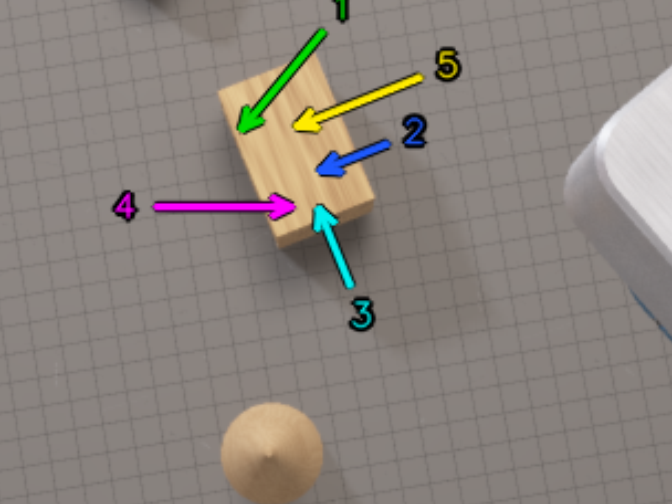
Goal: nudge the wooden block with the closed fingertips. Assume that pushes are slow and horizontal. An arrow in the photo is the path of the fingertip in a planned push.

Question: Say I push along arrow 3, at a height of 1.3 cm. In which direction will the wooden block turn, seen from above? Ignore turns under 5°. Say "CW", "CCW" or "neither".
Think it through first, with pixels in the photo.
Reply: The push goes from (350, 285) to (319, 209).
In the photo, it goes mostly up.
The center of mass is at (296, 152).
The push's line passes through the center of mass.
Pushing up, through the center of mass, slides it with almost no turn.
Answer: neither
